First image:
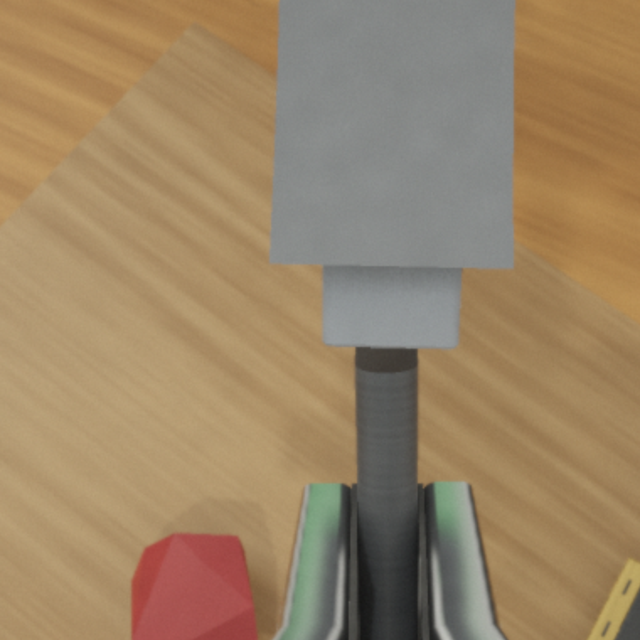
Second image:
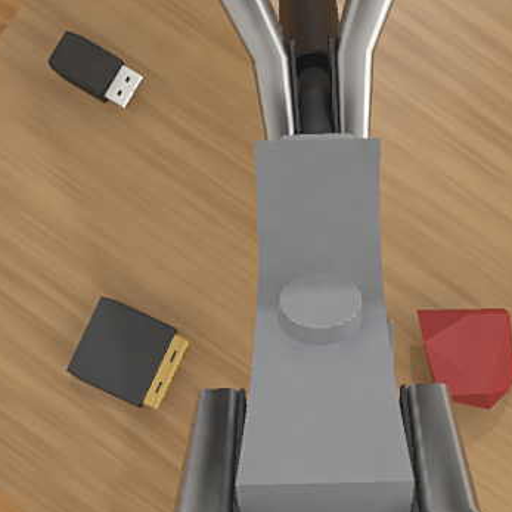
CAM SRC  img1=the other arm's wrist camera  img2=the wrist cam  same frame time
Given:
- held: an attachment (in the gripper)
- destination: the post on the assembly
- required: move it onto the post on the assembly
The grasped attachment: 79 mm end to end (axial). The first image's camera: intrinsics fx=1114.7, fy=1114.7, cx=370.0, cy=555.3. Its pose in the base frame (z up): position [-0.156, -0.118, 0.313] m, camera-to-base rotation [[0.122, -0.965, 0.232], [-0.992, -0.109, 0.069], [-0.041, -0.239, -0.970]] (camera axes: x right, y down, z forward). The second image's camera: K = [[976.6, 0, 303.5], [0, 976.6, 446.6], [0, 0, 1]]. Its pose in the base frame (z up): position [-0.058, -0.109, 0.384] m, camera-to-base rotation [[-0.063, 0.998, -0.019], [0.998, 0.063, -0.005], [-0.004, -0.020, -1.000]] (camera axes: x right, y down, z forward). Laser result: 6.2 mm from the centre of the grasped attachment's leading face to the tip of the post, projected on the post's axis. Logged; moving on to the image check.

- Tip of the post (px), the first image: (386, 351)
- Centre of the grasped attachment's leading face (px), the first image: (392, 321)
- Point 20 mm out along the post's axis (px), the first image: (384, 161)
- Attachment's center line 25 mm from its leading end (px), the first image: (398, 45)
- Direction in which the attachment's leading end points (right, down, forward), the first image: [-0.01, 0.90, 0.43]
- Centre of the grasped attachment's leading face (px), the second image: (317, 184)
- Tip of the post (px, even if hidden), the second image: (323, 213)
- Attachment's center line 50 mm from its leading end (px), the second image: (322, 387)
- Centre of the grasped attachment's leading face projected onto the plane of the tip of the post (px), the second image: (316, 165)
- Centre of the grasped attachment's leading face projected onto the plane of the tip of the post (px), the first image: (393, 382)

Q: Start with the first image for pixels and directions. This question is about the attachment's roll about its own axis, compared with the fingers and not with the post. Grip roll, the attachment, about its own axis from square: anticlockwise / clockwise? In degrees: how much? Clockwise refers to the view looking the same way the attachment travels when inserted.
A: 0°

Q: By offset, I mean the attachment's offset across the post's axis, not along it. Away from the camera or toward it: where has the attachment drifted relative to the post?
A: Toward it

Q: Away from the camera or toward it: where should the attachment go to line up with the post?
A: Away from it

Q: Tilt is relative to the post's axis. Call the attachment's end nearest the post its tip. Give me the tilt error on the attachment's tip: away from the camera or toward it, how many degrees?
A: Toward the camera, 2°

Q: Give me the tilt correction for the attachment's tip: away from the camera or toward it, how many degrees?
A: Away from the camera, 2°

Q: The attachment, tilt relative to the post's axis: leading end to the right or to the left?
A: Left

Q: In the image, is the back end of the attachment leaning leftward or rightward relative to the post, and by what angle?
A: Rightward, 2°

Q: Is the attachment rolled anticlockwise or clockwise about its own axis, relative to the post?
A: Clockwise

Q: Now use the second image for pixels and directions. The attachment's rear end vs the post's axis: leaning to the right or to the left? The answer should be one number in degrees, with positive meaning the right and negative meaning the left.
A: -2

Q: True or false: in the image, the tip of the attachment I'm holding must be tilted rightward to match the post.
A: False
